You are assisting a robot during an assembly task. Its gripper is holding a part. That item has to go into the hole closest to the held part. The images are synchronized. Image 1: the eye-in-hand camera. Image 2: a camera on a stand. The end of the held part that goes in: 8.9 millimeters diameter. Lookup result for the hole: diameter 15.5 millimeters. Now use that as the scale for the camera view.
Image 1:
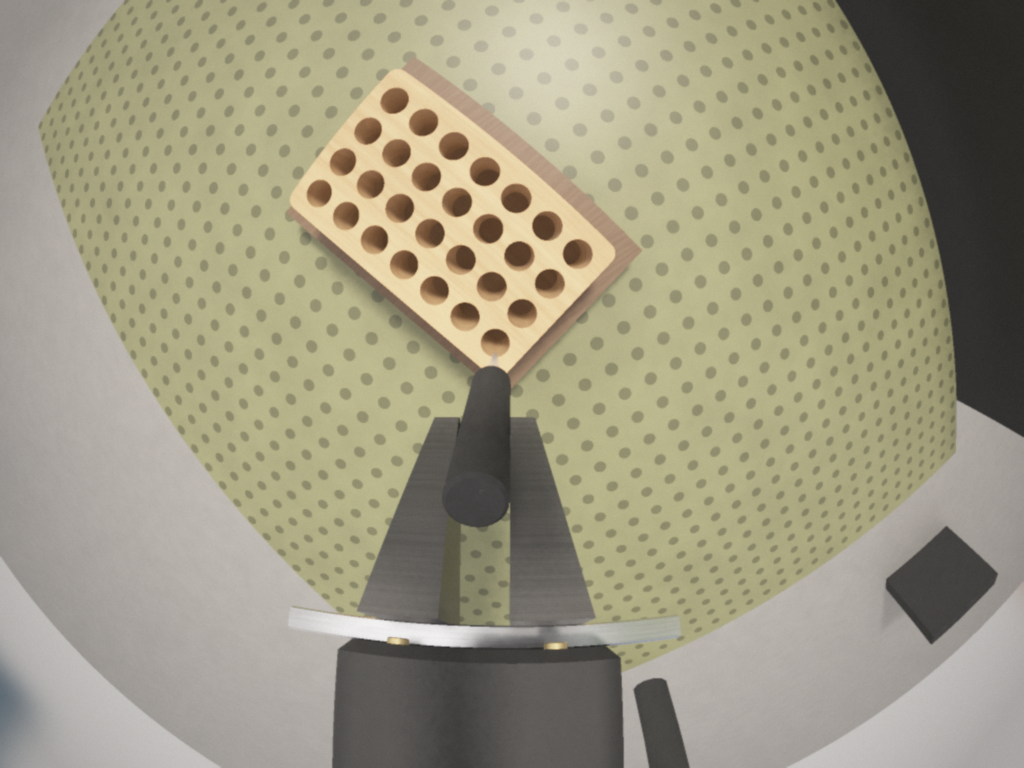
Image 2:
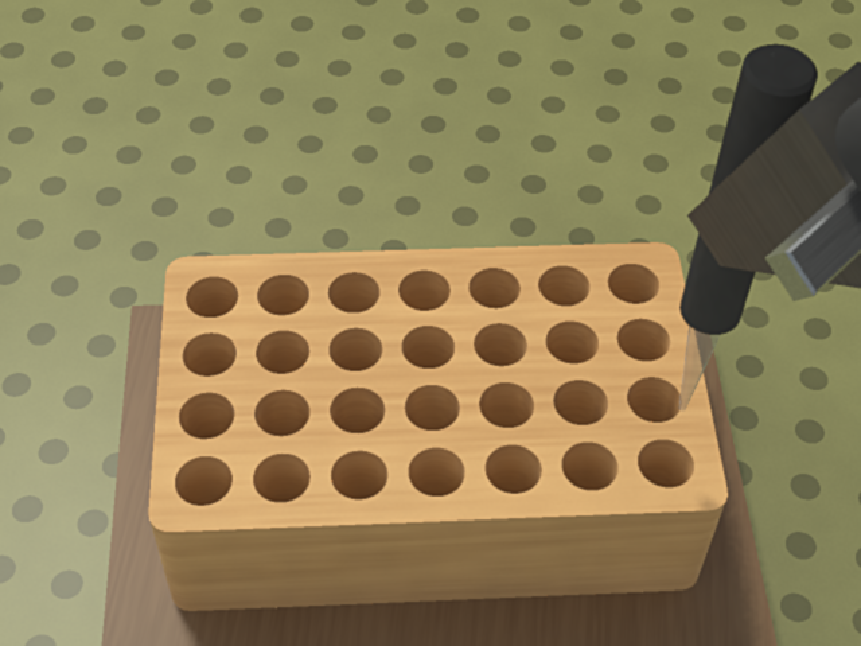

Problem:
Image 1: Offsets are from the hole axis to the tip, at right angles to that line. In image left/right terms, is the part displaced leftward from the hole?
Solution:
No
